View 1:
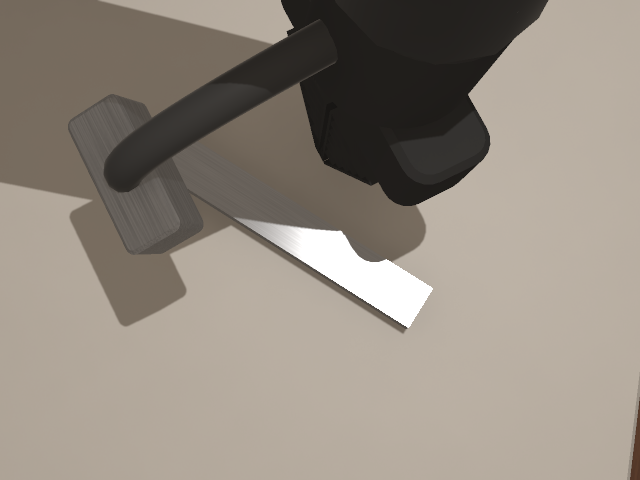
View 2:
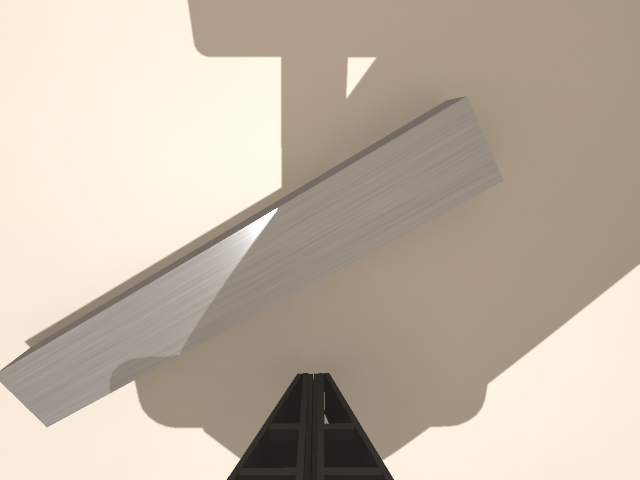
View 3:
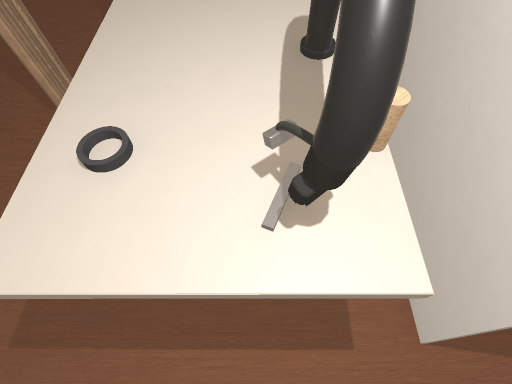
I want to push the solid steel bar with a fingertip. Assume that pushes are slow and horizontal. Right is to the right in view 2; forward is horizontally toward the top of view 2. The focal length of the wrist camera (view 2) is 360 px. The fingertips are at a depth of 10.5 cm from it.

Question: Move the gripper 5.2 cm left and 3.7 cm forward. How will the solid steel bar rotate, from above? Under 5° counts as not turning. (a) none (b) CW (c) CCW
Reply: b

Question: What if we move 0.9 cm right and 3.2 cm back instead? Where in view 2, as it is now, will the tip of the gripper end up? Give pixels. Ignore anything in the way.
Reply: (344, 476)
